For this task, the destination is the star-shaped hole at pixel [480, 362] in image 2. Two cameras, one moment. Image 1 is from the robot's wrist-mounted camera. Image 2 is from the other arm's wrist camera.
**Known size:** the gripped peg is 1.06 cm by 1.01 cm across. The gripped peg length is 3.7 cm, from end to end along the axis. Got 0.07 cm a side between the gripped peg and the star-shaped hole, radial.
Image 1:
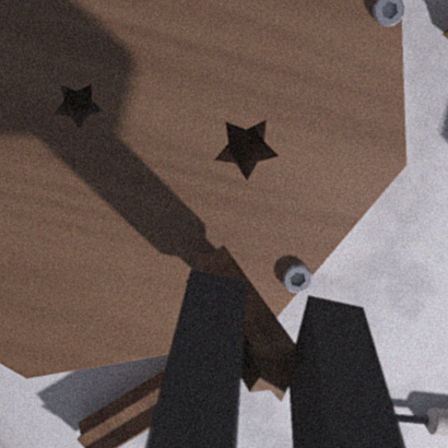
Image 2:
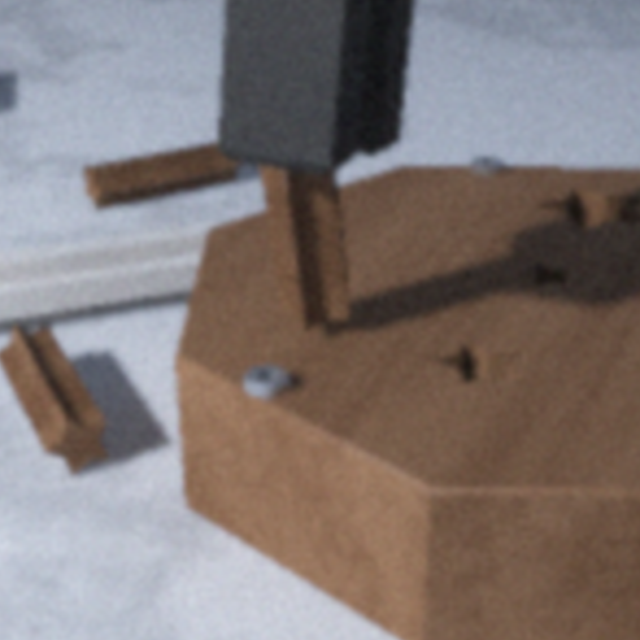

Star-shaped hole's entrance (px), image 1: (246, 147)
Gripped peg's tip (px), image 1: (210, 267)
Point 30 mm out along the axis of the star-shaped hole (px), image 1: (275, 198)
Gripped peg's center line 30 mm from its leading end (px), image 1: (264, 350)
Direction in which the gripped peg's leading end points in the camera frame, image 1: [-0.36, -0.33, 0.87]
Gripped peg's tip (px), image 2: (318, 308)
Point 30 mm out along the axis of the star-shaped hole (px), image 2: (495, 153)
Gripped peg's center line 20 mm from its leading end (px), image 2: (303, 187)
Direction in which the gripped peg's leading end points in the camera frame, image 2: [0.08, 0.72, 0.69]
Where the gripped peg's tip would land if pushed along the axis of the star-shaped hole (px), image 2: (318, 329)
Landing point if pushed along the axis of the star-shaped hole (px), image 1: (208, 261)
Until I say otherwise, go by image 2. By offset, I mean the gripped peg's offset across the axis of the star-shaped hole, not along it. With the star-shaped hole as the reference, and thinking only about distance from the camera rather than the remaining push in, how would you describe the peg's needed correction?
Closer to the camera
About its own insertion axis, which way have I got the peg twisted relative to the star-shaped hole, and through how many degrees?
Counterclockwise, through 4.1 degrees.
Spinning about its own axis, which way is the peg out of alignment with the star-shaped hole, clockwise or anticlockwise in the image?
It's out anticlockwise.
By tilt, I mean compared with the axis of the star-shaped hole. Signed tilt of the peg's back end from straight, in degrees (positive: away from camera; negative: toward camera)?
-10.9°
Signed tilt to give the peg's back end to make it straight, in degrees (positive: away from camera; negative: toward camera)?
+10.9°
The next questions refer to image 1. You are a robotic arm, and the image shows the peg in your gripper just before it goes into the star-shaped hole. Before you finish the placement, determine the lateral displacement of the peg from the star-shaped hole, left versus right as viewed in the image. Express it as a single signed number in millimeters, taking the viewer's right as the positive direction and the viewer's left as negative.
-15.4 mm
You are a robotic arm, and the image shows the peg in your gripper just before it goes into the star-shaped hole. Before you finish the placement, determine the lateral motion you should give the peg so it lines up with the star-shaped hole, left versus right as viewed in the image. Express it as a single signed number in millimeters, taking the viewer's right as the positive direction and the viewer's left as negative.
+15.4 mm
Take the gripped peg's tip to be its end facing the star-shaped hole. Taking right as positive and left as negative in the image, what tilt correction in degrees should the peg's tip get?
9.1°
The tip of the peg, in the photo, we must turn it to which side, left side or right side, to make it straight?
right
